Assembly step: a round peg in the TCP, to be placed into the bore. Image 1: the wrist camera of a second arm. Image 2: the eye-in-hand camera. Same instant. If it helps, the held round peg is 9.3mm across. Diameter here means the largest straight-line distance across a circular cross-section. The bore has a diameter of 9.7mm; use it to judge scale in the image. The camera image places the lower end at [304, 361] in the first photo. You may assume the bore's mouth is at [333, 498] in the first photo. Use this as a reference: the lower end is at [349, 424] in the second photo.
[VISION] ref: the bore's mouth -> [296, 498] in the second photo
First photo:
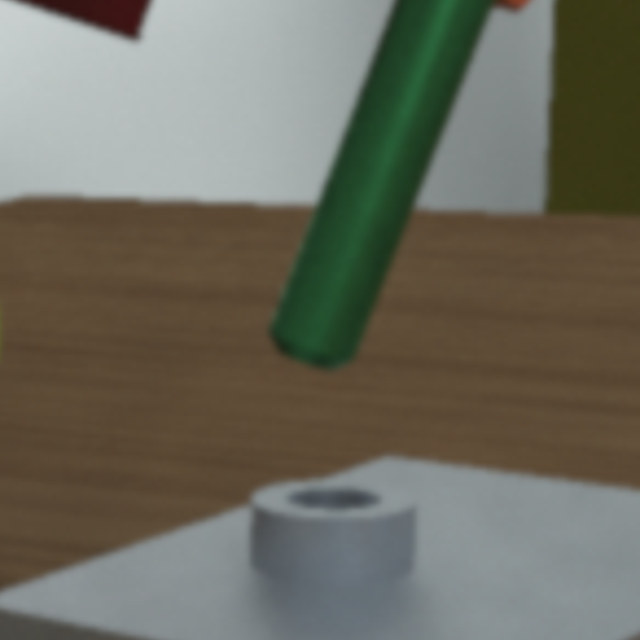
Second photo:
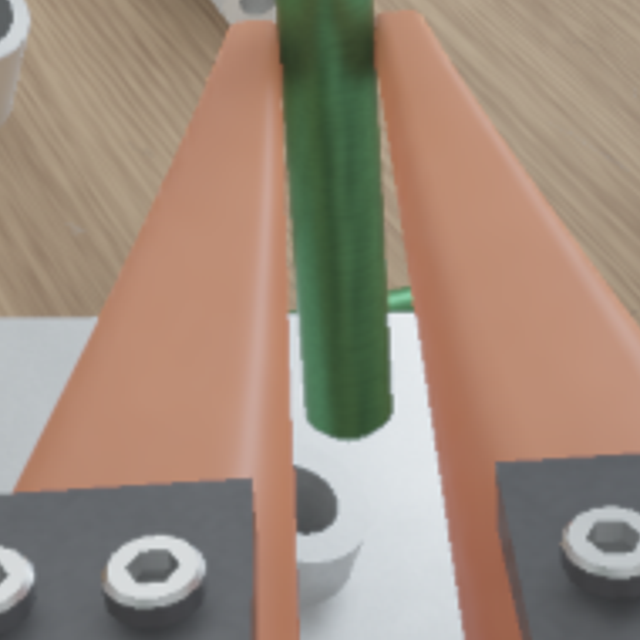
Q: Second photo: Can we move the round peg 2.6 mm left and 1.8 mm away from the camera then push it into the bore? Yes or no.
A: No. Swing the round peg's back end 20° right and 5° toward the camera, pivoting on its lower end. Then make that move, and guide it straight in.
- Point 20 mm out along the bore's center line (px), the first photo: [337, 308]
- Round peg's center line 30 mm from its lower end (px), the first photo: [413, 79]
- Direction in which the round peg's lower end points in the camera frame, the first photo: [-0.31, 0.92, 0.25]
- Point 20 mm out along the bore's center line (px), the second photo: [343, 365]
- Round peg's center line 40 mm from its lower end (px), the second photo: [328, 74]
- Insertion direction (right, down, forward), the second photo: [-0.25, 0.85, 0.47]
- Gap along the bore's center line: 14.5 mm
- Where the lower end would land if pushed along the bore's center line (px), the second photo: [314, 519]
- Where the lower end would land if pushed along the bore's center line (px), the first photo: [302, 497]

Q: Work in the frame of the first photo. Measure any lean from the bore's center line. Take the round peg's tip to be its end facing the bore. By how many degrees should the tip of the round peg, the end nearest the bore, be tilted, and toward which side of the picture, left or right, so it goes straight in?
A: 20° to the right
